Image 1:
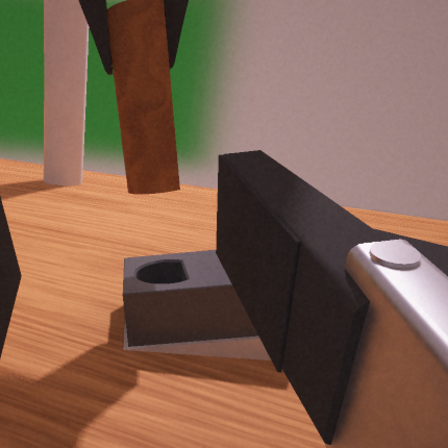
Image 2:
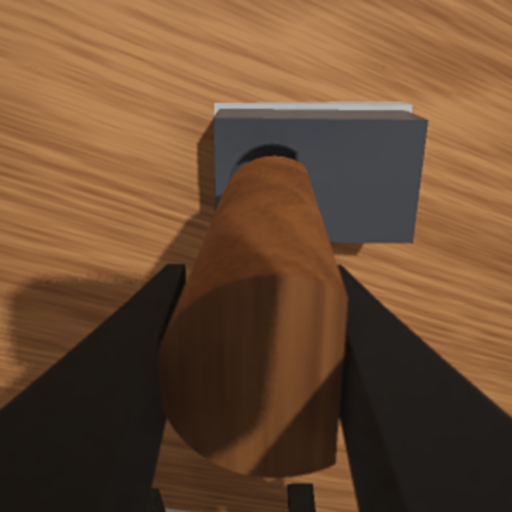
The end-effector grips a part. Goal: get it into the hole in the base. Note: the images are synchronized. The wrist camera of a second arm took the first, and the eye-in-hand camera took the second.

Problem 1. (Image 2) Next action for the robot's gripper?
Tilt the part's tail end 3° away from the camera, pivoting on its tip. Shift the part 0.005 m away from the camera. Then push it straight in.
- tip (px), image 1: (159, 188)
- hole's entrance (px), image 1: (166, 270)
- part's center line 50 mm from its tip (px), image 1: (147, 74)
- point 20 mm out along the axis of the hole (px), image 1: (163, 231)
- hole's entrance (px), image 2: (271, 186)
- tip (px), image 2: (273, 207)
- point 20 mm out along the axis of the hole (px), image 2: (272, 203)
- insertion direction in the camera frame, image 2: [0.01, -0.31, 0.95]
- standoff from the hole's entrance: 0.040 m
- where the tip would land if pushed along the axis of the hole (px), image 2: (271, 171)
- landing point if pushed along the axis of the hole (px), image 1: (165, 266)
